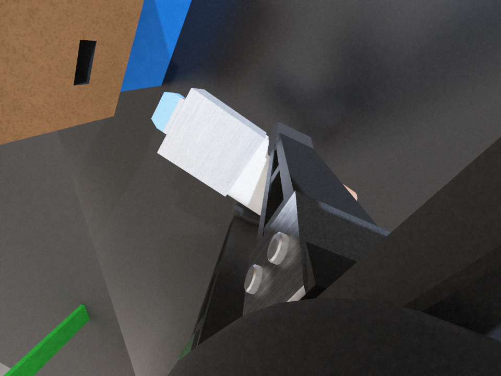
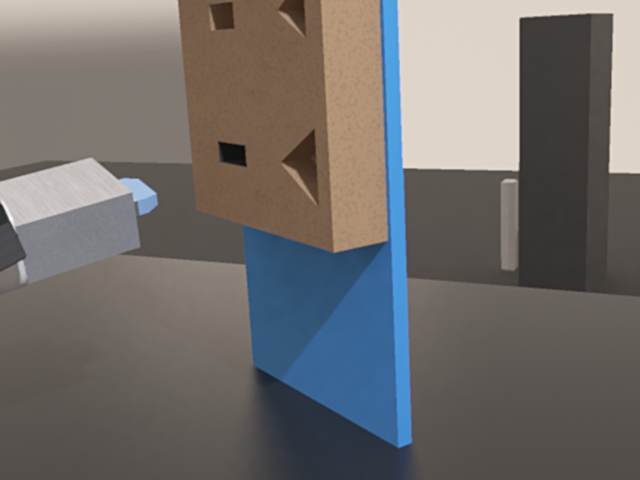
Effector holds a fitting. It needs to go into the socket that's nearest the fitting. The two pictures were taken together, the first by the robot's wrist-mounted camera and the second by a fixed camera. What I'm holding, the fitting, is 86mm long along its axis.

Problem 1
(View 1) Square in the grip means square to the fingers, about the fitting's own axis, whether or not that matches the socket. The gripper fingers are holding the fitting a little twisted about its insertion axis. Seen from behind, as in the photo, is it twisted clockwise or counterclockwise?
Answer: Clockwise

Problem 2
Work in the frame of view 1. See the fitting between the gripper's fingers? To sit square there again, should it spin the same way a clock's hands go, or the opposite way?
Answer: It should spin the opposite way to a clock's hands, by 15°.

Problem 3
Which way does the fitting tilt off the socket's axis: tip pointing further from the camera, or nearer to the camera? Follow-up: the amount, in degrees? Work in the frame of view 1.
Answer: 6° nearer

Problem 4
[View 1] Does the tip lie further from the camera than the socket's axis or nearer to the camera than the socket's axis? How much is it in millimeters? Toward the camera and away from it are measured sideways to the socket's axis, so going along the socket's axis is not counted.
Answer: 5.8 mm further

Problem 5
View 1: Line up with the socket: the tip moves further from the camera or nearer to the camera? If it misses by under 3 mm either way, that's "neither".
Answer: nearer

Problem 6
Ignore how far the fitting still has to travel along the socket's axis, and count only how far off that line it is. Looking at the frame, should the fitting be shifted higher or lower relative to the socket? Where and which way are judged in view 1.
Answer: Lower

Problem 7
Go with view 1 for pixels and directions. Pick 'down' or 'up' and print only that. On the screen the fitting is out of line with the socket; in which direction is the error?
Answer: up

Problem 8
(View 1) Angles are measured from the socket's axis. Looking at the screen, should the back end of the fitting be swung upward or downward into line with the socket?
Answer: downward

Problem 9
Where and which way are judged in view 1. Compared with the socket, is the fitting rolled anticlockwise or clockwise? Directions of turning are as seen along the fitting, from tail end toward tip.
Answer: clockwise
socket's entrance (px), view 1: (84, 63)
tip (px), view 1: (159, 105)
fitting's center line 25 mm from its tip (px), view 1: (212, 140)
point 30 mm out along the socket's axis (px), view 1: (148, 112)
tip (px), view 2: (147, 191)
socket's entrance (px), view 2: (232, 153)
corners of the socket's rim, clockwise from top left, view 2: (217, 141), (245, 145), (247, 167), (219, 162)
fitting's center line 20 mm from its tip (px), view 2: (82, 211)
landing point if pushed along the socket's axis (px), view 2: (235, 178)
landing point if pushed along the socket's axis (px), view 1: (101, 61)

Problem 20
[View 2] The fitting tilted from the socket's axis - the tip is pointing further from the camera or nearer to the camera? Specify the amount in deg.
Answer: 1° nearer

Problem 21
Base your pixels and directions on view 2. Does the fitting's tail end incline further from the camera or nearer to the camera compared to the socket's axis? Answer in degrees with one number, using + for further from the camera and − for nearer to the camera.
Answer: 1
